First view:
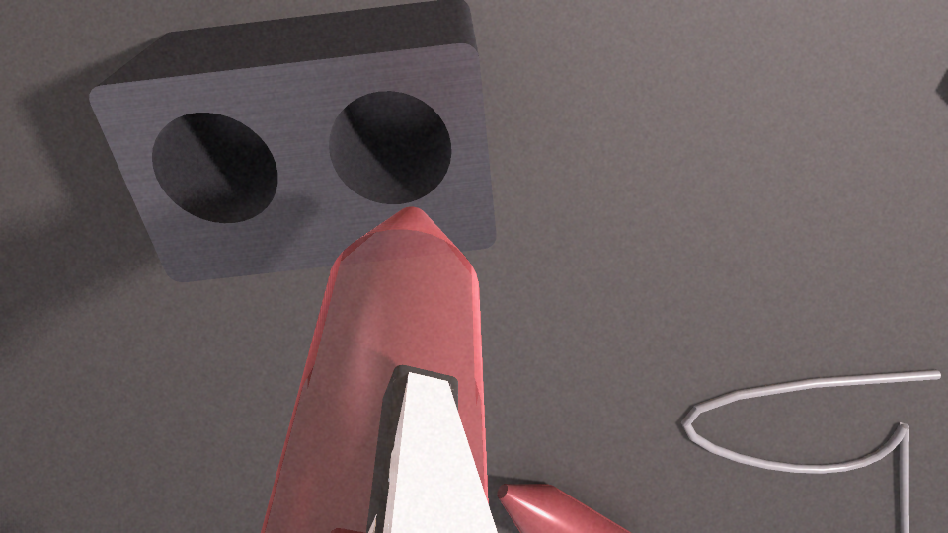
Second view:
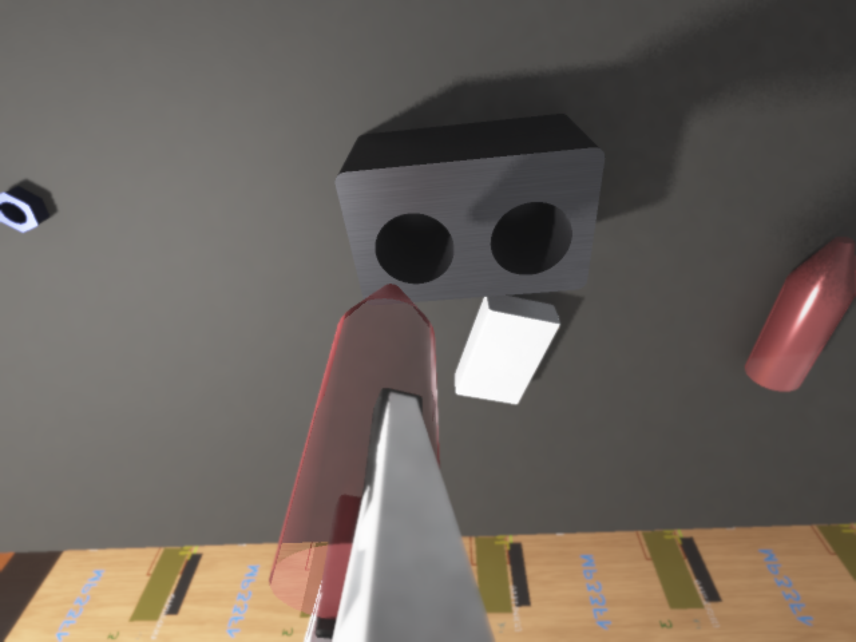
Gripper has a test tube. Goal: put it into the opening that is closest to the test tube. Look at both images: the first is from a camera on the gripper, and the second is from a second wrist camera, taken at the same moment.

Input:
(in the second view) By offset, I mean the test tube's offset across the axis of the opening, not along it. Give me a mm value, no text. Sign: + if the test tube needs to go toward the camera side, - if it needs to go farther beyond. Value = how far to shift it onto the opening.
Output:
-1

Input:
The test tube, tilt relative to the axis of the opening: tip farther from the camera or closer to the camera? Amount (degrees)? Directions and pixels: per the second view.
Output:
farther, 2°

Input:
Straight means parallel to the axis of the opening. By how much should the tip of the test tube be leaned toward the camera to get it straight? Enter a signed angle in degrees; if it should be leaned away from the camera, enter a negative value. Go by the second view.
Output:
2°

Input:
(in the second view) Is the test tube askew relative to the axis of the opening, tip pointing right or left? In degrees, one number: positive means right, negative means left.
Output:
-1
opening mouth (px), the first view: (390, 150)
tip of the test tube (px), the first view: (411, 220)
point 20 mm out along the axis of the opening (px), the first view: (385, 189)
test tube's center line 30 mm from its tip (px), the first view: (401, 318)
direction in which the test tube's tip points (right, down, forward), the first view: [-0.02, -0.59, 0.81]
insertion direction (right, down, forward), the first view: [-0.05, -0.56, 0.83]
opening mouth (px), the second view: (414, 250)
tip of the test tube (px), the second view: (391, 292)
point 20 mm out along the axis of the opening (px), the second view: (412, 280)
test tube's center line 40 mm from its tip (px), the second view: (380, 384)
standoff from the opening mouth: 30 mm
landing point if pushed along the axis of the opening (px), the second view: (398, 245)
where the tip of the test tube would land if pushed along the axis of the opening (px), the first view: (415, 157)

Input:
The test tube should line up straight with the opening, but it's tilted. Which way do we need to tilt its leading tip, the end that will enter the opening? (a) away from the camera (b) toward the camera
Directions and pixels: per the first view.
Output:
a

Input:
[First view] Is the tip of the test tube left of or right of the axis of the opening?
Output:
right

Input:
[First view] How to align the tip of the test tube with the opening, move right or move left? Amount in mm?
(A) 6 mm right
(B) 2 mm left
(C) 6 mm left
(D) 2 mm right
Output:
C
